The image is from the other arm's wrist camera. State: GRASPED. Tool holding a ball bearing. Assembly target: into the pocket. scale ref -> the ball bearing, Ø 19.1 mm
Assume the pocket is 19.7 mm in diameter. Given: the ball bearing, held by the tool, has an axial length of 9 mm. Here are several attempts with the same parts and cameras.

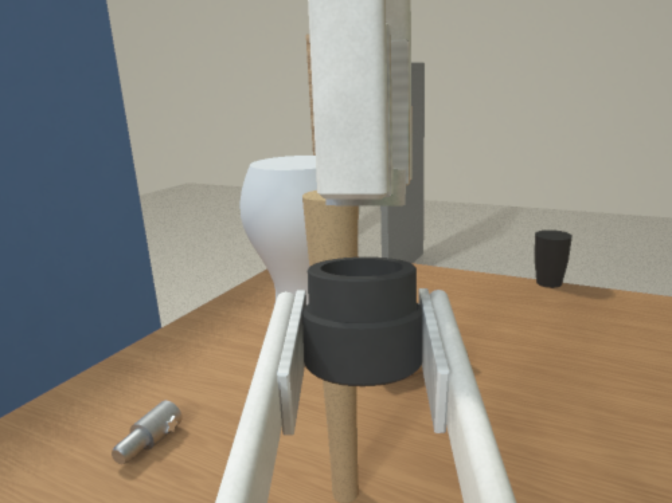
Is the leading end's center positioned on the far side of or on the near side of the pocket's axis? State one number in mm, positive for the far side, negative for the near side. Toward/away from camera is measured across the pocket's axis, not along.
+3.6
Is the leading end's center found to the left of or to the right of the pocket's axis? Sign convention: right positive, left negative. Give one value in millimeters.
+1.0
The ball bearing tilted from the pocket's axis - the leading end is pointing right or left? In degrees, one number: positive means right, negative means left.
-1.1

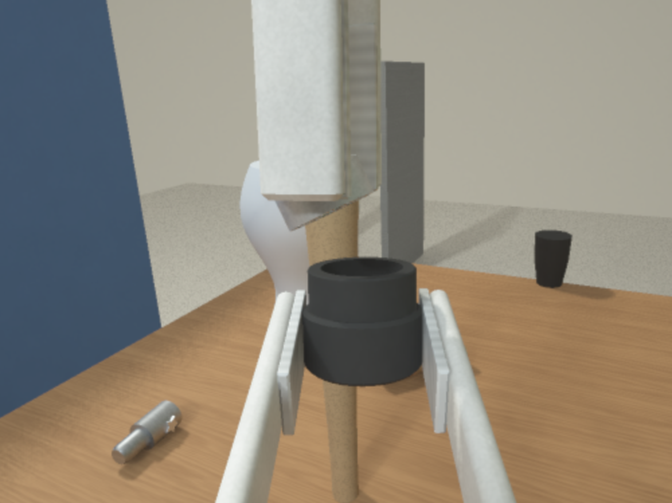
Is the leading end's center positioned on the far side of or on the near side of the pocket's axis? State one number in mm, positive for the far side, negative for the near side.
-14.0
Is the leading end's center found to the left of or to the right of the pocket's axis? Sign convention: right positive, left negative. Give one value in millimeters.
-6.4
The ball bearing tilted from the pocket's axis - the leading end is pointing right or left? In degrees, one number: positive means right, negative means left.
+24.4
